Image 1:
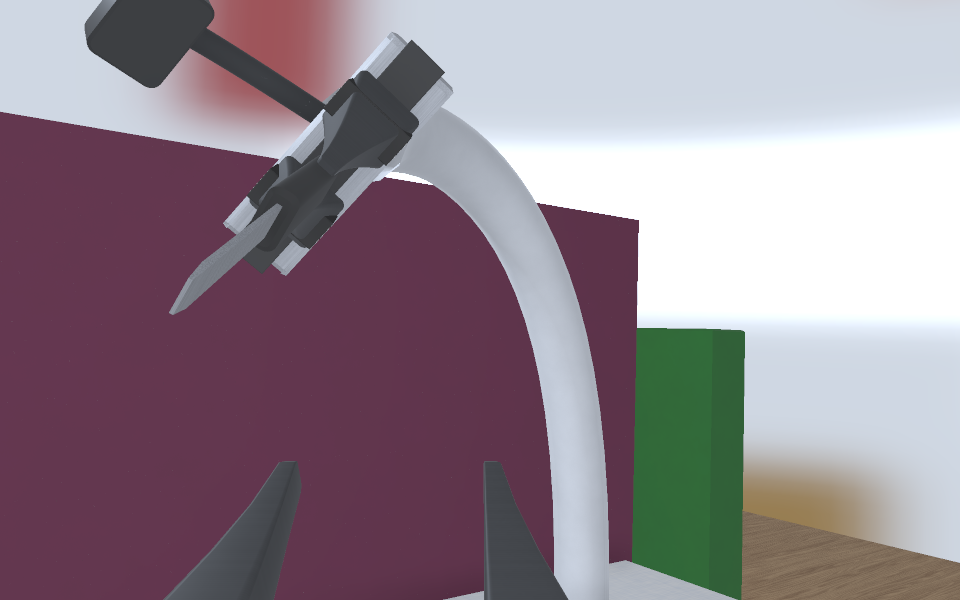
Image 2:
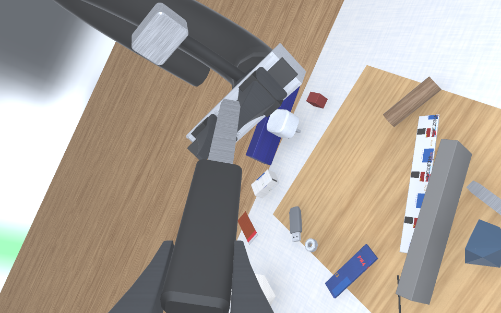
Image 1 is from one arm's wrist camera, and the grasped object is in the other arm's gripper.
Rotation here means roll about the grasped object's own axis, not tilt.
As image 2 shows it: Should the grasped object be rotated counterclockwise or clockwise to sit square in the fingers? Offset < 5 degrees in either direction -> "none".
counterclockwise
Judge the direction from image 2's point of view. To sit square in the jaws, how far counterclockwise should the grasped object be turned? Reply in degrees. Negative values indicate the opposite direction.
10
